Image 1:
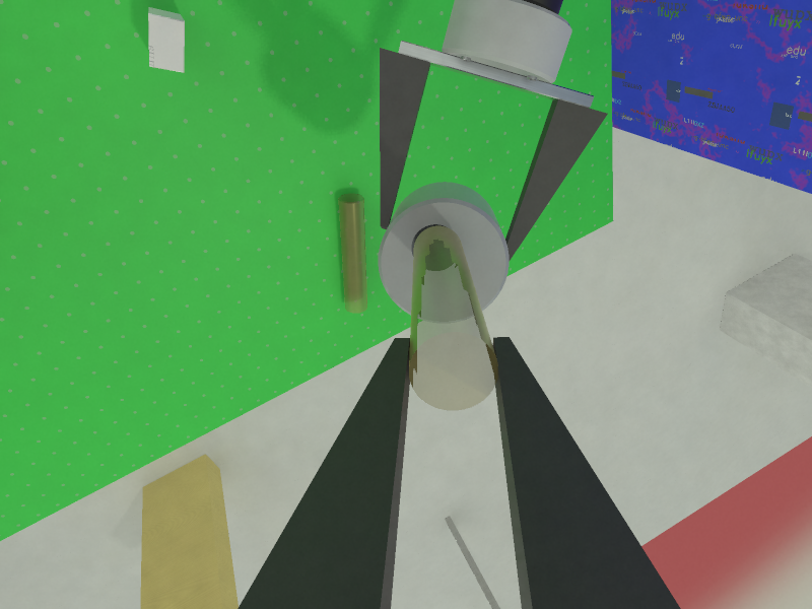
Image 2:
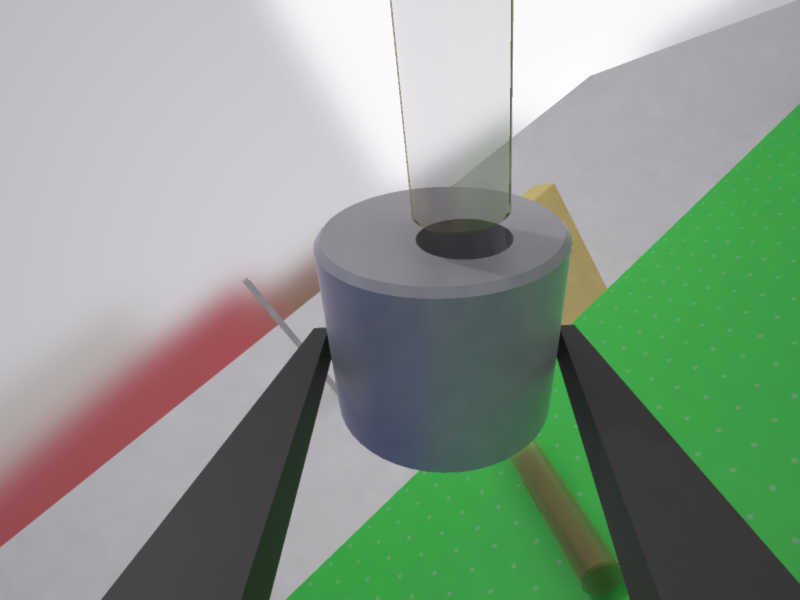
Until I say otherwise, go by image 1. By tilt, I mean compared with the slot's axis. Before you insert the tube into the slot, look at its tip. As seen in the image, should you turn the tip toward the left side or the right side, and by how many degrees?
The right side, 3.0 degrees

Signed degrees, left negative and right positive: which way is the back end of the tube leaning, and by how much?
+3.0°

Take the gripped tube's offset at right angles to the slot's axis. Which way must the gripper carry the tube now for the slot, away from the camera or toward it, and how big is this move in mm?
Away from the camera, 1.5 mm.

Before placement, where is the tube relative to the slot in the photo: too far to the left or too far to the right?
It's too far to the right.

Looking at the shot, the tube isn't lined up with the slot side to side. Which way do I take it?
Left

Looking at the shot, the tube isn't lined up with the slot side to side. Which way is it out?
Right
